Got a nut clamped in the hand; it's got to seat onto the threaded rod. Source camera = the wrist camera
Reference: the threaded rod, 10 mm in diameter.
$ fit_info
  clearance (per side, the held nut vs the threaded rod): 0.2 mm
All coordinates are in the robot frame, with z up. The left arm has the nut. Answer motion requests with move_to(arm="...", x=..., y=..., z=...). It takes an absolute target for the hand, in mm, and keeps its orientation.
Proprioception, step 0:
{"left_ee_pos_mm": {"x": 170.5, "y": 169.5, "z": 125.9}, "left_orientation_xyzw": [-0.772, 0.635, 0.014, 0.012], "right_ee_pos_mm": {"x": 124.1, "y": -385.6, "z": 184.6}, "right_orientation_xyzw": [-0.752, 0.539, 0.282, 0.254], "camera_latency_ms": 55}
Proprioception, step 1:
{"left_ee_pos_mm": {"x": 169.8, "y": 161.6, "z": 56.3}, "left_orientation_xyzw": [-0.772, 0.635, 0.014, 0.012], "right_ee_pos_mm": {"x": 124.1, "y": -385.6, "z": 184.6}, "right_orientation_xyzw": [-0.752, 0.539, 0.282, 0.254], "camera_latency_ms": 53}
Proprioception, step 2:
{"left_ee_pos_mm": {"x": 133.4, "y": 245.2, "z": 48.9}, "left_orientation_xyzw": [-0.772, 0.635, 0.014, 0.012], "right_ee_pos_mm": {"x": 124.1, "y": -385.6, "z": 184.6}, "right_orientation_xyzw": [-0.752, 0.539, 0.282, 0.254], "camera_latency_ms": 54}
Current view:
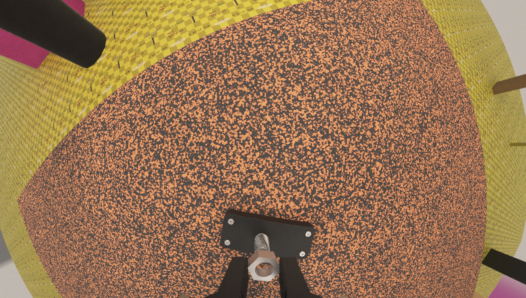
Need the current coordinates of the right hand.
{"x": 124.1, "y": -385.6, "z": 184.6}

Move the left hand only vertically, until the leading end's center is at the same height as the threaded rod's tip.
move_to(arm="left", x=133.4, y=245.2, z=39.8)

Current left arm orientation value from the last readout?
[-0.772, 0.635, 0.014, 0.012]
